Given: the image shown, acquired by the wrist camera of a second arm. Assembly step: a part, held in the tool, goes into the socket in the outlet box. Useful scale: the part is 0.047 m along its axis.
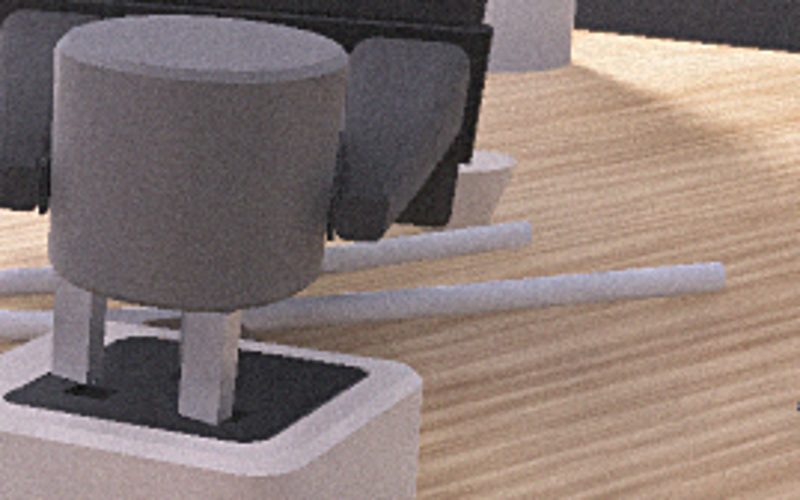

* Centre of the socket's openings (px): (187, 384)
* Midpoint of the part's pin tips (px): (175, 380)
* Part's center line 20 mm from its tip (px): (186, 244)
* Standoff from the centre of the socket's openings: 1.7 mm
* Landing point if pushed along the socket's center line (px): (175, 391)
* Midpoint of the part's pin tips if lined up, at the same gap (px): (187, 373)
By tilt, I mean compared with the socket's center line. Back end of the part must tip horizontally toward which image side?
Left
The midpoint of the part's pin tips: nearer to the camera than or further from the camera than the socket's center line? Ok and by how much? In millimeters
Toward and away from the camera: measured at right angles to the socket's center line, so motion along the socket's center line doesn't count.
3.1 mm nearer
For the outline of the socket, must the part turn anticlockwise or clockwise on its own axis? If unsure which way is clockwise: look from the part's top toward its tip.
Anticlockwise
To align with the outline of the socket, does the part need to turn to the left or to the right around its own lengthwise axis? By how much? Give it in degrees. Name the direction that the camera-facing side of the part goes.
3° right
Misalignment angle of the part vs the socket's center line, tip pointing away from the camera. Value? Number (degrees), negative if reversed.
+4
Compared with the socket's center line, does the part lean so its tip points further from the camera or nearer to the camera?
Further
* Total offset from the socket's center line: 3.6 mm
